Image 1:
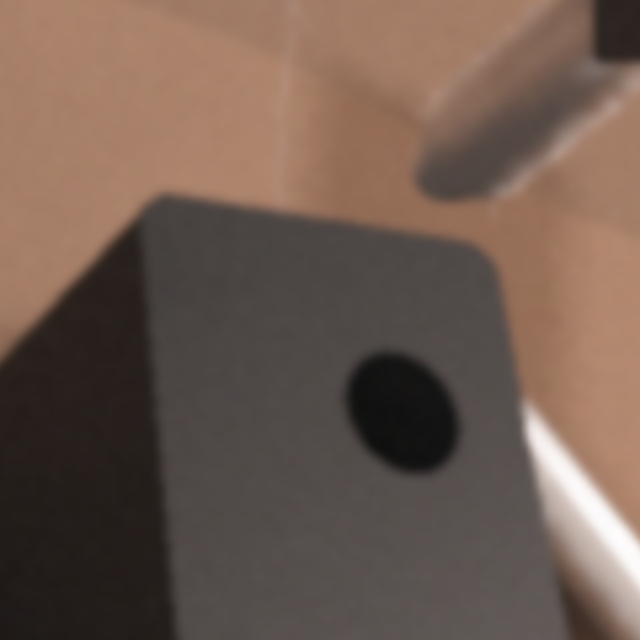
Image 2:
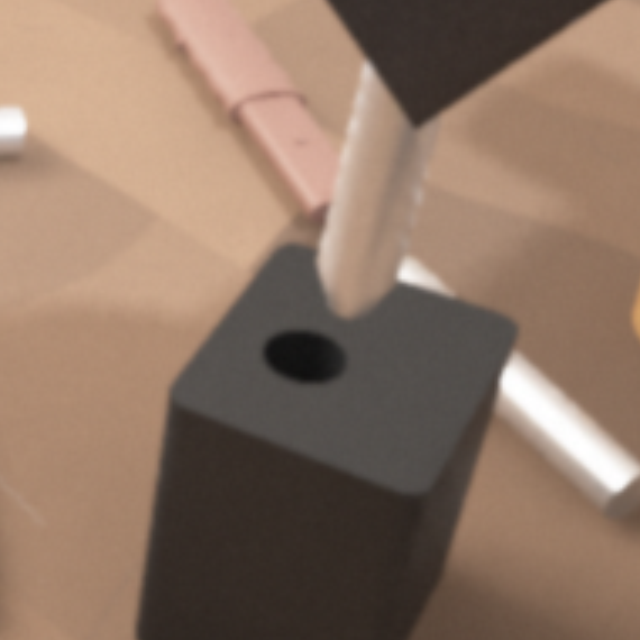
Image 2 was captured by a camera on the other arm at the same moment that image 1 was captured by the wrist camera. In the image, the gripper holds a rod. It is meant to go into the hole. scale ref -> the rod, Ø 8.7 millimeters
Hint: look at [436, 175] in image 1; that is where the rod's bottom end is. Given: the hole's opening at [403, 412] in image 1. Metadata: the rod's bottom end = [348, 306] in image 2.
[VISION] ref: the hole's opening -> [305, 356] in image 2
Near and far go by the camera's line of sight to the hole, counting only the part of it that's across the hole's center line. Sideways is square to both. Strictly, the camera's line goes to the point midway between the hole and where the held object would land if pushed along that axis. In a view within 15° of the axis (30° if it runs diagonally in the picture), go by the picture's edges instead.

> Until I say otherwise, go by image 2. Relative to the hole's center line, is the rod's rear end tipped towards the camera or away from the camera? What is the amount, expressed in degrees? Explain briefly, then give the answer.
Tip at [348, 306]
20 mm back along its center line: [389, 148]
If it were straight, that would be at [383, 151]
The difference has a component of 4.9 px away from the camera
At about 5.46 px/mm, that's 4.9 / 5.46 = 0.9 mm
Its rear end leans asin(0.9 / 20) = 3° that way, so its tip points towards the camera
So: 3 degrees away
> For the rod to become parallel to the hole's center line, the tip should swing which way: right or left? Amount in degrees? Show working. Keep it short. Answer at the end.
Tip at [348, 306]
20 mm back along its center line: [389, 148]
If it were straight, that would be at [383, 151]
The difference has a component of 4.9 px right
At about 10.18 px/mm, that's 4.9 / 10.18 = 0.5 mm
Its rear end leans asin(0.5 / 20) = 1° that way, so its tip points left
So: 1 degree right
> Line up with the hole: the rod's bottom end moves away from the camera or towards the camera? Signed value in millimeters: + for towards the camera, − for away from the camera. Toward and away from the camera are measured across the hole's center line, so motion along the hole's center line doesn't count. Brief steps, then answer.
Image 2: tip at [348, 306], hole at [305, 356]
Image 1: tip at [436, 175], hole at [403, 412]
Let g be the gap along the axis, d the offset away from image 2's camera, and s the offset to the right in image 2
s ≈ 3.6 mm
In image 2 it looks 6.2 mm out along the axis: 0.77 g + 0.63 d - 0.01 s = 6.2
In image 1 it looks -11.5 mm across the axis (down is positive): 0.92 d - 0.38 s = -11.5
Solving: g = 17.1 mm, d = -11.0 mm
So: -11.0
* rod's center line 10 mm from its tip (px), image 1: [514, 110]
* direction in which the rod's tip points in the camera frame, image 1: [-0.57, 0.50, 0.65]
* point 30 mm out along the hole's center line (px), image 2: [349, 145]
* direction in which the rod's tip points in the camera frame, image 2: [-0.05, 0.75, 0.65]
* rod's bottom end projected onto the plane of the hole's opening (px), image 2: [322, 421]
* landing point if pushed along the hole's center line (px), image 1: [316, 285]
